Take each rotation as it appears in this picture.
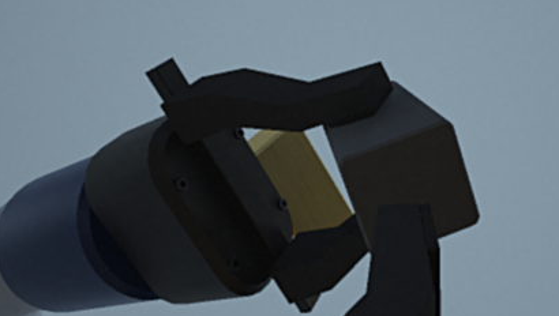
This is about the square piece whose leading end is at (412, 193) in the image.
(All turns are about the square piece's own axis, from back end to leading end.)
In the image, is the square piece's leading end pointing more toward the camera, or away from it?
toward

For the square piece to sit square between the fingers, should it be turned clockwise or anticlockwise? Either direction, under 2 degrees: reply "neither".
anticlockwise
